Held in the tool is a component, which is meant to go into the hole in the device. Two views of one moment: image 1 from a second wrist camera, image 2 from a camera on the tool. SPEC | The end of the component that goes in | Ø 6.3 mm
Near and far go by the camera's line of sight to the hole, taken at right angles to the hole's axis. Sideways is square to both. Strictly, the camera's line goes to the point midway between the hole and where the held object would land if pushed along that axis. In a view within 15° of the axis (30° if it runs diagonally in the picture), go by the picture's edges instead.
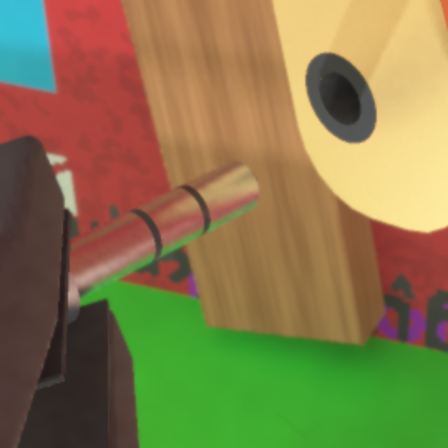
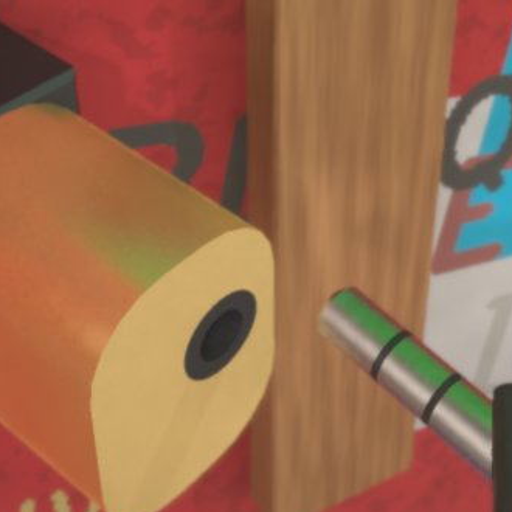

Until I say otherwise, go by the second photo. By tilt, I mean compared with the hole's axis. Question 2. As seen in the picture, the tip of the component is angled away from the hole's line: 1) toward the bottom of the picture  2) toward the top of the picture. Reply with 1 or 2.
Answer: 2
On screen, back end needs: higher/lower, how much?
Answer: Higher, 6°
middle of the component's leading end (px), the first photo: [246, 182]
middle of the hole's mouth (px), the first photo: [340, 98]
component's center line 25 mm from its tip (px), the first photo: [86, 263]
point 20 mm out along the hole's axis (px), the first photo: [213, 173]
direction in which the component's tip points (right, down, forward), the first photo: [0.76, -0.42, 0.50]
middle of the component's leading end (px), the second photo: [332, 305]
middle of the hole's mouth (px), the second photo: [221, 334]
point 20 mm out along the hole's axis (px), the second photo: [352, 427]
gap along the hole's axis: 11.2 mm
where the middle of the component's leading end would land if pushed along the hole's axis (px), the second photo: [260, 258]
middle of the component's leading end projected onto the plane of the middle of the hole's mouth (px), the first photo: [312, 142]
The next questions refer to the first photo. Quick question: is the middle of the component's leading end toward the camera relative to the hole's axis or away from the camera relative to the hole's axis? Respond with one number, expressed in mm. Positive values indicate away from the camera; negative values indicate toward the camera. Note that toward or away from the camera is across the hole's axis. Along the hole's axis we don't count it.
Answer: 9.4
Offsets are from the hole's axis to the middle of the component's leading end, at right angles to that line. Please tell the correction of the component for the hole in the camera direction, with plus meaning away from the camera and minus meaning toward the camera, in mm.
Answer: -9.4 mm
